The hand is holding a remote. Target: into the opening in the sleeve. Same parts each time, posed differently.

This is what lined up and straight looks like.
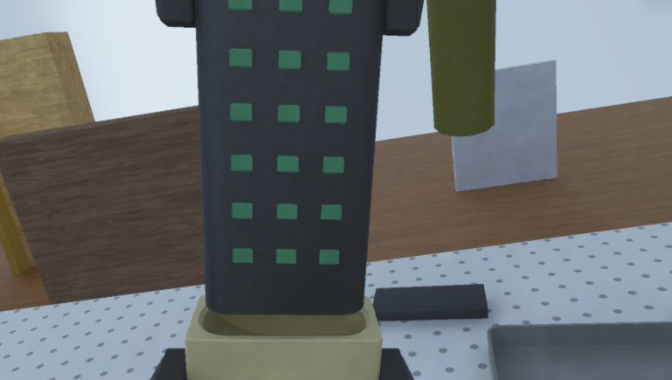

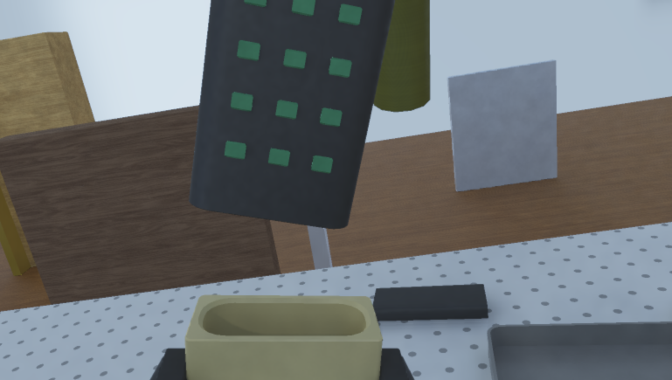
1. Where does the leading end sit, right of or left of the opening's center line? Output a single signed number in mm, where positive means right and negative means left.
-4.6

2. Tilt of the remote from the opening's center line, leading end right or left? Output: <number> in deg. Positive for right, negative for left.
-8
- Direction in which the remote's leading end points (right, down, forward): [-0.18, 0.94, 0.30]

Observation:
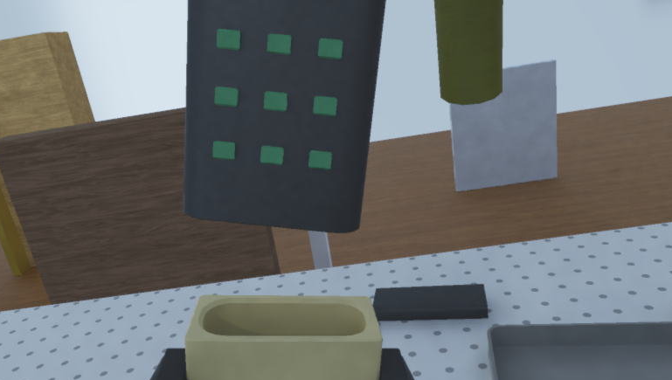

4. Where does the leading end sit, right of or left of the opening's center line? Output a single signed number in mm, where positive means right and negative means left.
-3.7

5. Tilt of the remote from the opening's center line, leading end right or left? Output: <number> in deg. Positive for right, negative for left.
-3
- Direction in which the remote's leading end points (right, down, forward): [-0.09, 0.96, 0.27]

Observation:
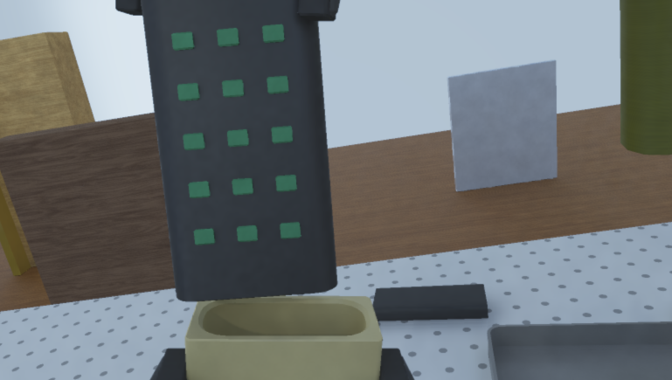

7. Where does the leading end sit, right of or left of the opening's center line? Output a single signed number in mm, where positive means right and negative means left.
-7.6

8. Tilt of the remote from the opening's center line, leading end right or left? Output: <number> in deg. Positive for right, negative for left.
6
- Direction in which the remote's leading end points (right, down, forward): [0.08, 0.99, 0.14]

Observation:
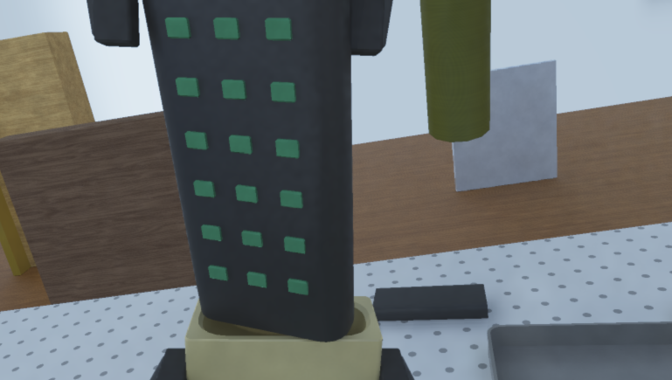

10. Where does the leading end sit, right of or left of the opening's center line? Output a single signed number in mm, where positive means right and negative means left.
-2.5

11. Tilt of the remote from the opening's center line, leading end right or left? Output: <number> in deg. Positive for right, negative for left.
5
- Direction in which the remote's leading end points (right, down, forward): [0.04, 0.88, 0.48]

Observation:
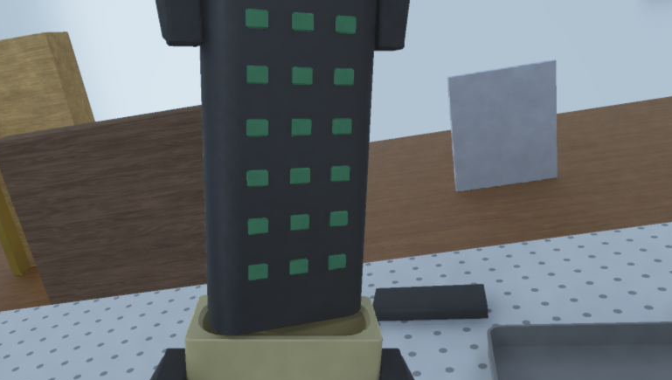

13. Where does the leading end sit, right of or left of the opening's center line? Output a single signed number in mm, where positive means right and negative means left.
0.5

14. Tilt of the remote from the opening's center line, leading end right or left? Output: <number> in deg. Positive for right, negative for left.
0
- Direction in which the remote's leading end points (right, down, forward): [-0.03, 0.97, 0.26]

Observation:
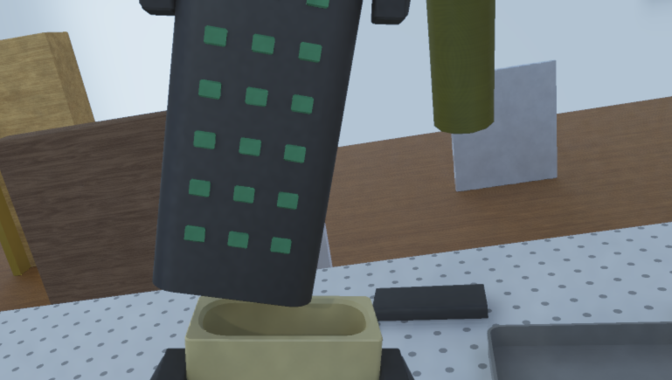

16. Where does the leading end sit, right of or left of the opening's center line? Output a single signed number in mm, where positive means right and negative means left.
-14.3

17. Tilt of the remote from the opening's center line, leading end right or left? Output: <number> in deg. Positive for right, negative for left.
-7
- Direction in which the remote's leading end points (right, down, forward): [-0.16, 0.95, 0.26]

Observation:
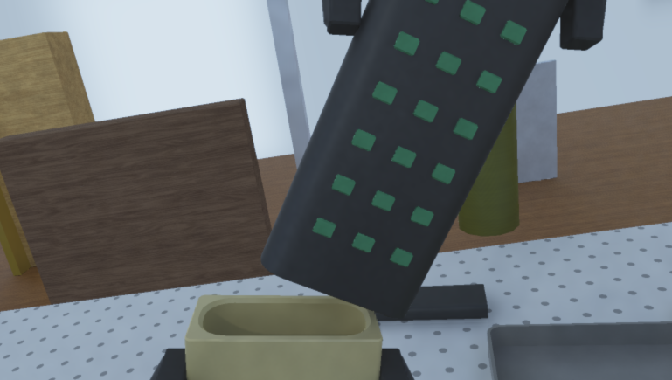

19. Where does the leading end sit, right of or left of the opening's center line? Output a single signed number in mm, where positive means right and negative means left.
13.4

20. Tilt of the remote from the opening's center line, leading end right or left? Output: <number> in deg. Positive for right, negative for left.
-21
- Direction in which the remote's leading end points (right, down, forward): [-0.39, 0.89, 0.24]
